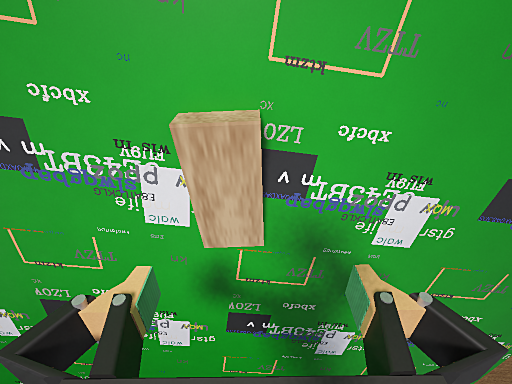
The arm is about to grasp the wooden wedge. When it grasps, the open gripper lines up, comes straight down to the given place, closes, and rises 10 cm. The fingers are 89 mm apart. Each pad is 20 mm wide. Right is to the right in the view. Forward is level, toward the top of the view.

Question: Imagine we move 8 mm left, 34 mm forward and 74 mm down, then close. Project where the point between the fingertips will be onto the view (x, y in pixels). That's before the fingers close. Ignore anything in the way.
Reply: (239, 147)

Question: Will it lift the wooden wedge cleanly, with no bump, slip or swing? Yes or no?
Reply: Yes
